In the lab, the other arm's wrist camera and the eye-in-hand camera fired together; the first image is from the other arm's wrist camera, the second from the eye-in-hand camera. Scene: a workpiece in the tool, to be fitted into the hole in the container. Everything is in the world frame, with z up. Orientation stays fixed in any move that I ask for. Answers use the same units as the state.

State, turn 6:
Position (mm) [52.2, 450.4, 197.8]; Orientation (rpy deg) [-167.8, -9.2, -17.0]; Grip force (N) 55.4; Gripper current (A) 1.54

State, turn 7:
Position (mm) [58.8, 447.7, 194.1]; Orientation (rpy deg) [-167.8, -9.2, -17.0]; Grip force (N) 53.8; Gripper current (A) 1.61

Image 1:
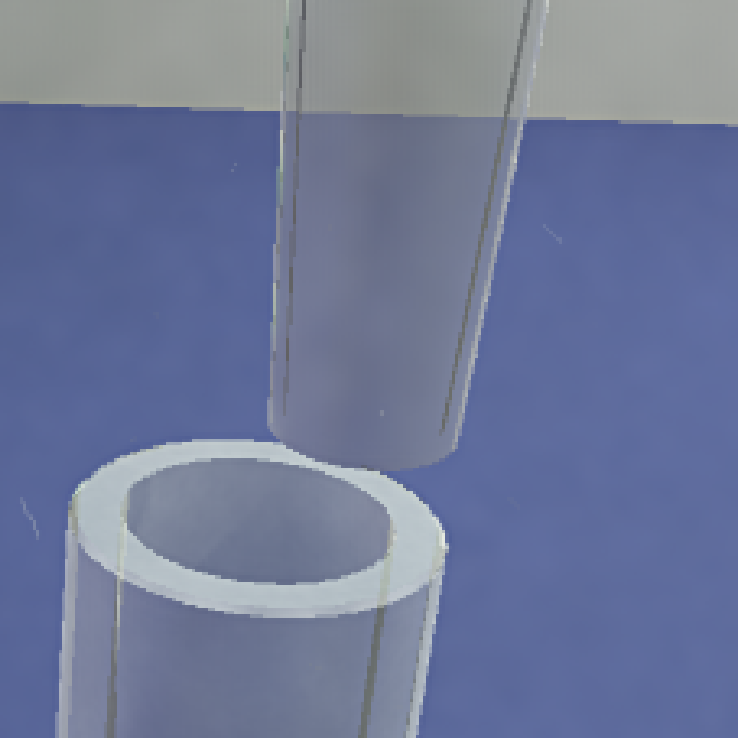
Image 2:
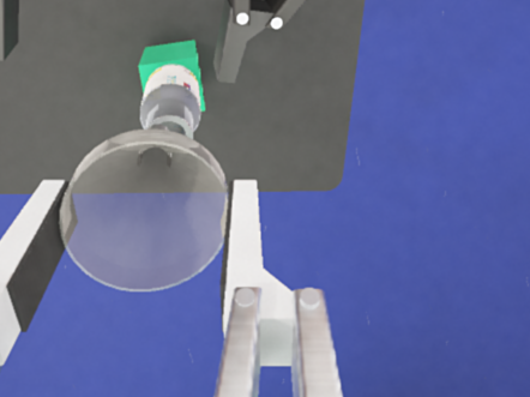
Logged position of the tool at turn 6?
[52.2, 450.4, 197.8]
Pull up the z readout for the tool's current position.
194.1
